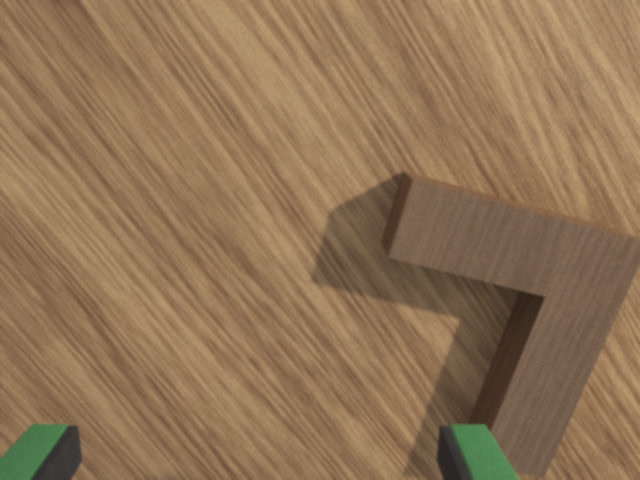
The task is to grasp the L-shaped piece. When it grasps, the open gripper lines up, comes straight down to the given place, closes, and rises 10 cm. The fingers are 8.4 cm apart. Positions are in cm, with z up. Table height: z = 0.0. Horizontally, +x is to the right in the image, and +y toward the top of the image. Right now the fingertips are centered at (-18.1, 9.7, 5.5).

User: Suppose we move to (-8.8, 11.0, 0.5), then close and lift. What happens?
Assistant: It's held firmly, and lifts cleanly.
